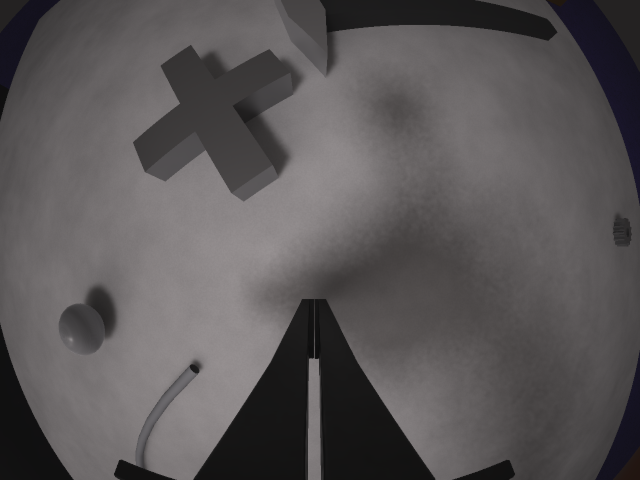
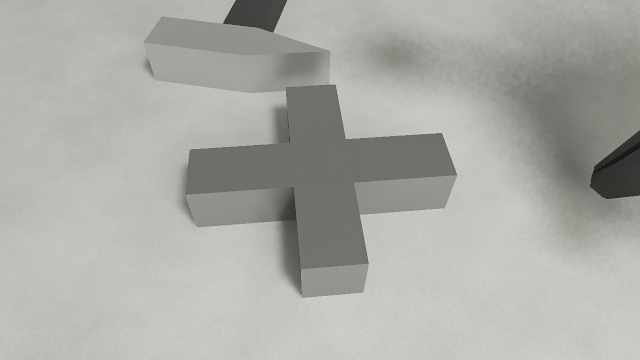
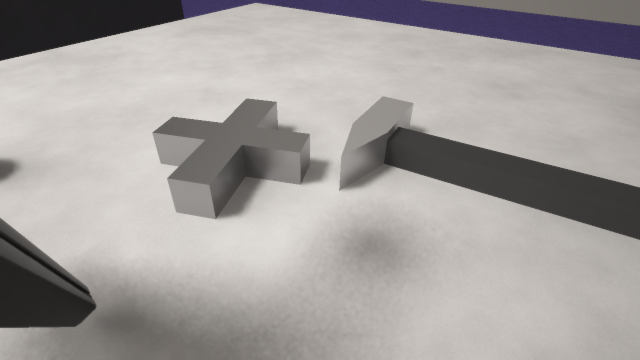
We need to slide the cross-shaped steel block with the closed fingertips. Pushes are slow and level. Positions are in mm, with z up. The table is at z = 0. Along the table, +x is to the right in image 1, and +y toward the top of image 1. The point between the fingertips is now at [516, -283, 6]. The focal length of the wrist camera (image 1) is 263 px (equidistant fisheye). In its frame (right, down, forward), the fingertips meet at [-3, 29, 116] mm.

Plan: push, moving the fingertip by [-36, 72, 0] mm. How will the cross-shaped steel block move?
It slides along with almost no turn.

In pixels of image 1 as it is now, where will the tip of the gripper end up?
[239, 151]
